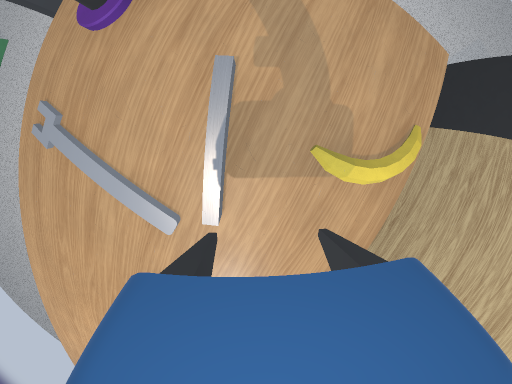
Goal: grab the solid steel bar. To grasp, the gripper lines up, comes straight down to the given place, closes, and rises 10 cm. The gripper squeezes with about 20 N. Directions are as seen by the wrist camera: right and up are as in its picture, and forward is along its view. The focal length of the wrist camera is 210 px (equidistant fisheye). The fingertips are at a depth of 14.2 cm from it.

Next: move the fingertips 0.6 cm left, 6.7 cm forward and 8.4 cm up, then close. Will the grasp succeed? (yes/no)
no
